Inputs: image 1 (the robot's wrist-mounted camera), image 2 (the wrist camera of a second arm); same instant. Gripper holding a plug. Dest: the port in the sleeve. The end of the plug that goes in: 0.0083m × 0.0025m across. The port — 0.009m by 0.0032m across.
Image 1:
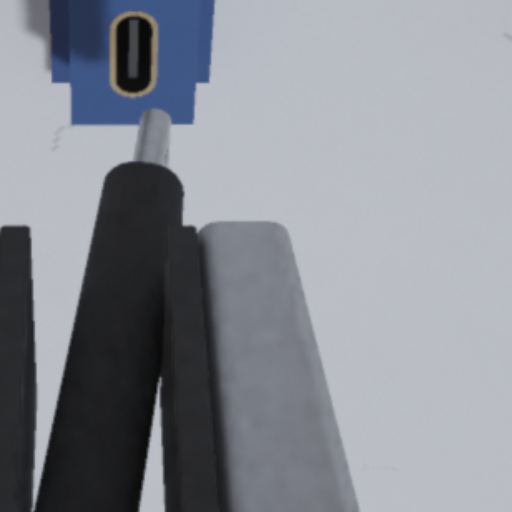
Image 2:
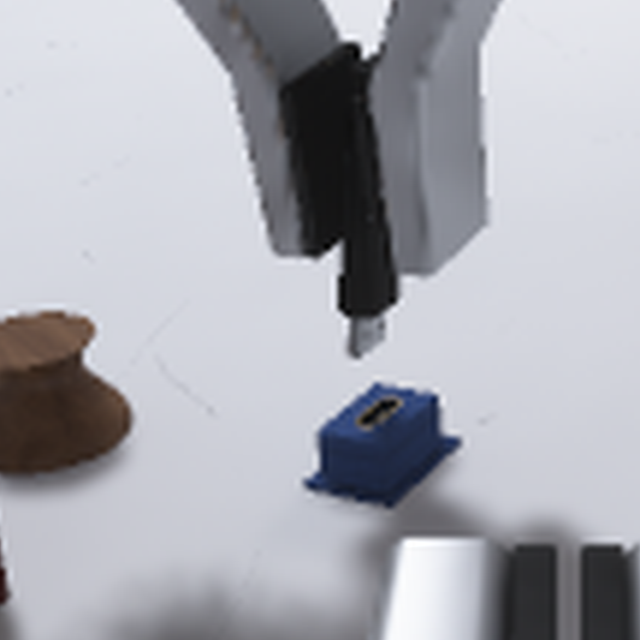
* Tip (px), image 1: x=155, y=142
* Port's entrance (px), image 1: x=133, y=54
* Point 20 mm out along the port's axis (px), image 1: x=138, y=223
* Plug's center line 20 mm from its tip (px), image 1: x=120, y=335
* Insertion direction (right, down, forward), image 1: [0.00, -0.68, 0.73]
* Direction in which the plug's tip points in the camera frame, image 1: [0.16, -0.69, 0.70]
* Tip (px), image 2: x=365, y=347
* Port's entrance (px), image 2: x=378, y=412
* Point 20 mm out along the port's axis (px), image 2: x=365, y=289
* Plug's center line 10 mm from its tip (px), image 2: x=369, y=287
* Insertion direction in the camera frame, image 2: [0.05, 0.90, 0.44]
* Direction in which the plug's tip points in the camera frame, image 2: [-0.10, 0.87, 0.48]
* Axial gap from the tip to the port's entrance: 0.0100 m
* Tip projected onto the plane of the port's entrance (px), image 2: x=372, y=408
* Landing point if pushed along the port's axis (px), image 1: x=152, y=63
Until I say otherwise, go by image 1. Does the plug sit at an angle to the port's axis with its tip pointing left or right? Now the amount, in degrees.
Right, 9°
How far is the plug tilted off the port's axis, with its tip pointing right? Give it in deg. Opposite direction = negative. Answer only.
9
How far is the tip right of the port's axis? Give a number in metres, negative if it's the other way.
0.0016
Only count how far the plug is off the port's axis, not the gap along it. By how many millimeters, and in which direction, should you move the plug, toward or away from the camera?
1.0 mm toward the camera
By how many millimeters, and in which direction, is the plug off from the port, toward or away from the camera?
1.0 mm away from the camera
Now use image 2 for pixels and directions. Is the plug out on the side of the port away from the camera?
Yes
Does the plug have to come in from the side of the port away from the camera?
Yes
